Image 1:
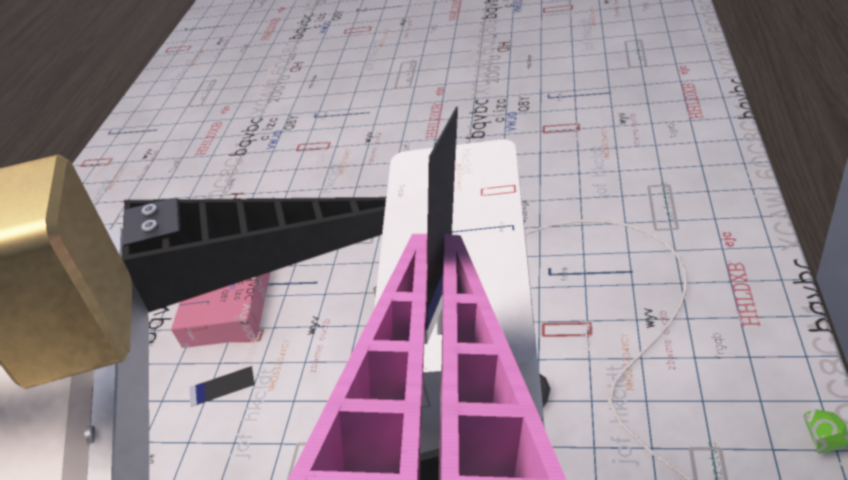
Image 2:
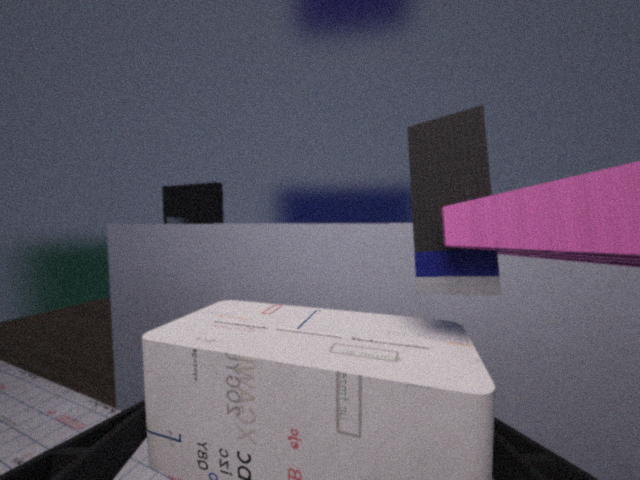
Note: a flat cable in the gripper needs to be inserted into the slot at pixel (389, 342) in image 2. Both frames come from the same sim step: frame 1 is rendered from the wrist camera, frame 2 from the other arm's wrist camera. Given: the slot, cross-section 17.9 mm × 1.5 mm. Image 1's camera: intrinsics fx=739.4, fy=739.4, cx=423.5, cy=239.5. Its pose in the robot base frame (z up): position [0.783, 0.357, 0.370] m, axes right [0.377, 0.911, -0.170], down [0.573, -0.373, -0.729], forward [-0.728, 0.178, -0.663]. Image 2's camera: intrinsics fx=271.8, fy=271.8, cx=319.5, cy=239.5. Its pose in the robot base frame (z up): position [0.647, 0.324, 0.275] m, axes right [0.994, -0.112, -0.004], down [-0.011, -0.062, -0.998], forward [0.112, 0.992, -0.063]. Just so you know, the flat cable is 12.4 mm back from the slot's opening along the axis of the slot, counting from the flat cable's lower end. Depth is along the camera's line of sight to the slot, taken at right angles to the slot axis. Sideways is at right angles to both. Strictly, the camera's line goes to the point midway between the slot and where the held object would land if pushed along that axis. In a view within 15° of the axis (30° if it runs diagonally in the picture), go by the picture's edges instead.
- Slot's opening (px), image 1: (441, 304)
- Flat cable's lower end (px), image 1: (437, 314)
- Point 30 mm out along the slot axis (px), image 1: (418, 203)
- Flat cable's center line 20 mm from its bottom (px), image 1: (440, 237)
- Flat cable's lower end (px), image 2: (456, 294)
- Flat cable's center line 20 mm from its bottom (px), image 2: (449, 207)
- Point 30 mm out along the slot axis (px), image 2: (390, 217)
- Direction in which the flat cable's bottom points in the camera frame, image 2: [0.01, 0.99, -0.13]
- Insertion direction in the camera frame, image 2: [0.01, 1.00, 0.06]
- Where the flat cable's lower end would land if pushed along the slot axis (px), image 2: (454, 348)
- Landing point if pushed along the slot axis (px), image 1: (446, 353)
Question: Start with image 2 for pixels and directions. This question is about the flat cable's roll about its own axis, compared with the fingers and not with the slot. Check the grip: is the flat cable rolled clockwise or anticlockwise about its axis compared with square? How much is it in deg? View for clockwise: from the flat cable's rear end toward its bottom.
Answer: 14.9° clockwise
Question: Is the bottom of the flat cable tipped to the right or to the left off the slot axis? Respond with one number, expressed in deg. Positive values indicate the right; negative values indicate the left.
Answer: 4.1
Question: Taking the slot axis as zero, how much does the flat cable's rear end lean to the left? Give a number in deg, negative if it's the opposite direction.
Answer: 4.1
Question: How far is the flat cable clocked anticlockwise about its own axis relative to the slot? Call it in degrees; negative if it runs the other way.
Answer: -14.5
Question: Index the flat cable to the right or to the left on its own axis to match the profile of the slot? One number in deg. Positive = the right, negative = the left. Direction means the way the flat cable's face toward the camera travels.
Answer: 14.5
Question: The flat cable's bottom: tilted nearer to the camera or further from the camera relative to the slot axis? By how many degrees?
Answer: 10.2° nearer
